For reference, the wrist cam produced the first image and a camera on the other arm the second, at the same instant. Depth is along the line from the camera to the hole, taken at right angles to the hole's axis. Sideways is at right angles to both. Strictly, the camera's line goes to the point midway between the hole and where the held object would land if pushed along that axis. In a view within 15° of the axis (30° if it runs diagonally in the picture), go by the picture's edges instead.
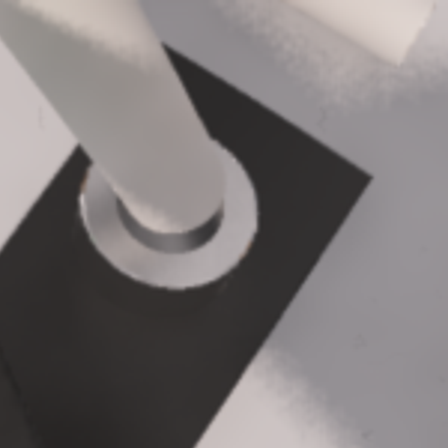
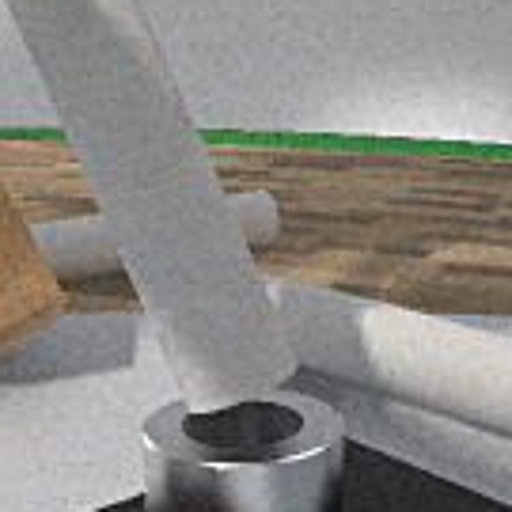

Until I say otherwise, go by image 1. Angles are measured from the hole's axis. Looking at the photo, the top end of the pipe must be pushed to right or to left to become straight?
right
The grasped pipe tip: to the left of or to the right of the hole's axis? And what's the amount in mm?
0 mm
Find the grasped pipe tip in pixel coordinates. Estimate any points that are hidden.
x=174, y=184
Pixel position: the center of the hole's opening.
x=170, y=203
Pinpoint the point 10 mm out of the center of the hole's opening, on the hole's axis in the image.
x=180, y=177
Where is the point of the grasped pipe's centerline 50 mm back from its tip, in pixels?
x=70, y=19
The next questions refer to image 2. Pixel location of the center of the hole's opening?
x=242, y=423
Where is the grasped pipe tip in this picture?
x=243, y=387
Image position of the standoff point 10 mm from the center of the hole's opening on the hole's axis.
x=239, y=349
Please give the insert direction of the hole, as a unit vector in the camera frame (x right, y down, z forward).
[0.07, 0.92, 0.38]
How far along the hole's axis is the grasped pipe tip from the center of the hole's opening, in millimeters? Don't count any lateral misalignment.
5 mm
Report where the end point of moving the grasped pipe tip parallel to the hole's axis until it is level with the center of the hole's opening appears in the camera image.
x=244, y=419
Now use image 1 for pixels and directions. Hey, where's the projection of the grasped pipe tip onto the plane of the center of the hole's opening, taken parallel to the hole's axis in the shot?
x=169, y=196
